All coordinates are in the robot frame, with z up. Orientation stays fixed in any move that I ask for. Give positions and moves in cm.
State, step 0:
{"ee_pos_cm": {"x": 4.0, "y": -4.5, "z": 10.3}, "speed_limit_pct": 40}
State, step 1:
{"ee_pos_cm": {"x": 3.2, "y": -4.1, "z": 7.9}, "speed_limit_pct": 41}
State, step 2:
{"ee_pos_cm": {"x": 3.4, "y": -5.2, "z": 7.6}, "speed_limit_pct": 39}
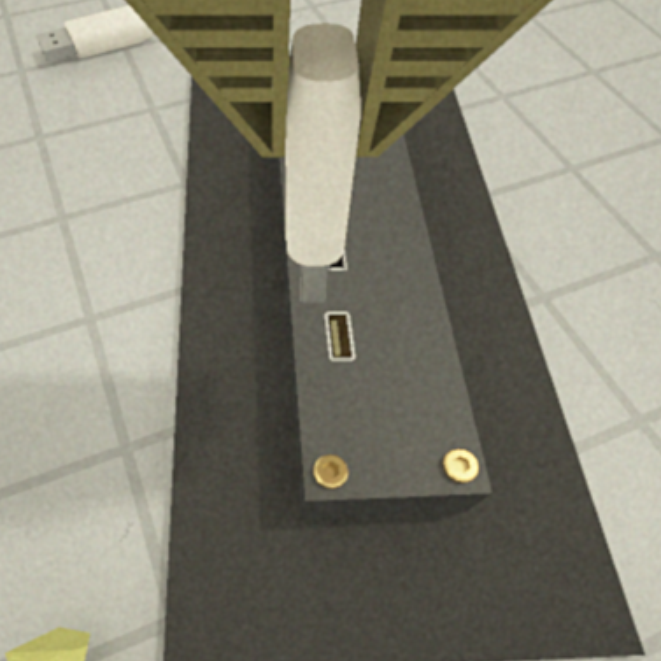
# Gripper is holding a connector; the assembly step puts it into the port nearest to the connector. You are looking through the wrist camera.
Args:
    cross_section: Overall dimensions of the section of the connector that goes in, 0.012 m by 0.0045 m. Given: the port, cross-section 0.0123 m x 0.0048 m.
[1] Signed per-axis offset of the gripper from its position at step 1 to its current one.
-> {"x": 0.2, "y": -1.1, "z": -0.3}
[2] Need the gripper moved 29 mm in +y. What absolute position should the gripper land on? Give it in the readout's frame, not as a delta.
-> {"x": 3.4, "y": -2.3, "z": 7.6}
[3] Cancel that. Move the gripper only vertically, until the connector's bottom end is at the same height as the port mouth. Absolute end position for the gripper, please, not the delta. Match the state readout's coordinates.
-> {"x": 3.4, "y": -5.2, "z": 5.1}
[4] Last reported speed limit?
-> 39%
